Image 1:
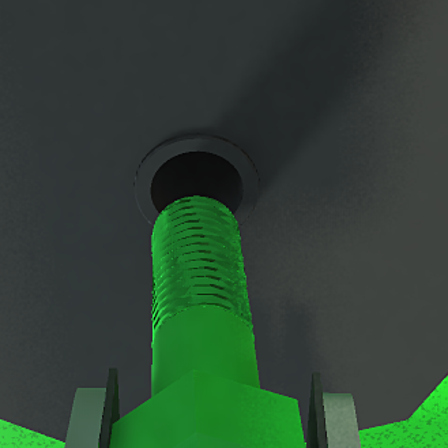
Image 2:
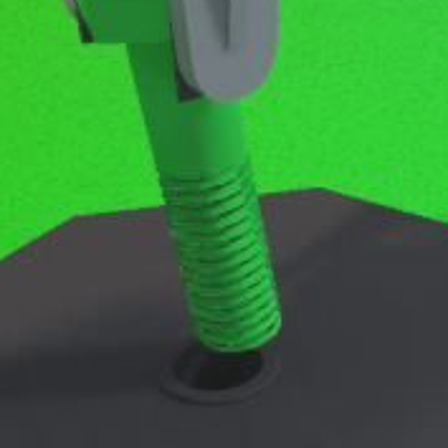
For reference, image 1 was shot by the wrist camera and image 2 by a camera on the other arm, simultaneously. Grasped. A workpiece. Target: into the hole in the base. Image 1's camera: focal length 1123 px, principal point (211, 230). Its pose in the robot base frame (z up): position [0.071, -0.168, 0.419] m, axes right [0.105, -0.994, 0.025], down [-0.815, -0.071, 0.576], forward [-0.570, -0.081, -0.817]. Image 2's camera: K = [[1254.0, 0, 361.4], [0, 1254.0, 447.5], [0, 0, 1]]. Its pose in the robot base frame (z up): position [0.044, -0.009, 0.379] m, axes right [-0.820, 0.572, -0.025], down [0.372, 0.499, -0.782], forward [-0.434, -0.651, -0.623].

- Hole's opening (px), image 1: (197, 191)
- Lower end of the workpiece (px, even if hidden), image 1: (195, 233)
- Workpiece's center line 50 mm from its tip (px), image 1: (207, 408)
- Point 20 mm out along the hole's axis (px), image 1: (198, 257)
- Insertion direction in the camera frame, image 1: [-0.03, -0.58, 0.82]
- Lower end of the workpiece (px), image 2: (239, 328)
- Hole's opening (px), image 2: (217, 363)
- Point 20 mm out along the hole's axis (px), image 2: (206, 268)
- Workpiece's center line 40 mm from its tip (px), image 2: (195, 127)
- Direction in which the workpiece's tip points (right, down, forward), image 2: [0.11, 0.74, 0.66]
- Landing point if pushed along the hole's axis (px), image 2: (241, 353)
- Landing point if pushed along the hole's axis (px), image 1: (195, 215)
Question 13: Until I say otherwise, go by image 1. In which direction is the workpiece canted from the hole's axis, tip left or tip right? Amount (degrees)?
Left, 1 deg
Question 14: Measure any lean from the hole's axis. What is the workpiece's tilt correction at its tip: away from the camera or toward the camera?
The tip needs 6° toward the camera.
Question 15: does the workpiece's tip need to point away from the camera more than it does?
no
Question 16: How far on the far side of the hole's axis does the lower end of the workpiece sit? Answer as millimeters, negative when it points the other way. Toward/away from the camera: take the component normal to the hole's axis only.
5.3
